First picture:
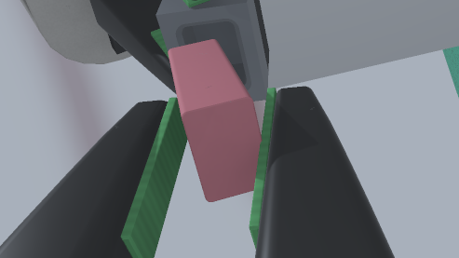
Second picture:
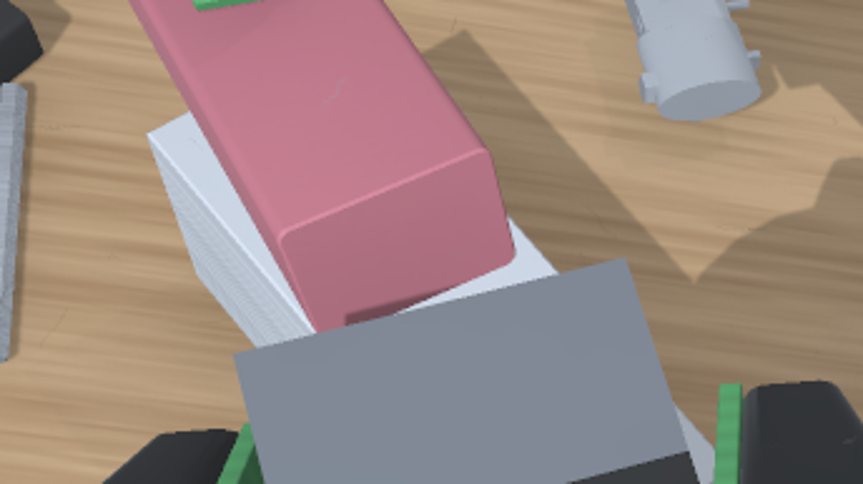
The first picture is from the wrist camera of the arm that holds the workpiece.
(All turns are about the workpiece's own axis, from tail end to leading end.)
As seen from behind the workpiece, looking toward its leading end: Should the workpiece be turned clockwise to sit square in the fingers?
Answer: yes
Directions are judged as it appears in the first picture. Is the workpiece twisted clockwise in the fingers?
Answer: no
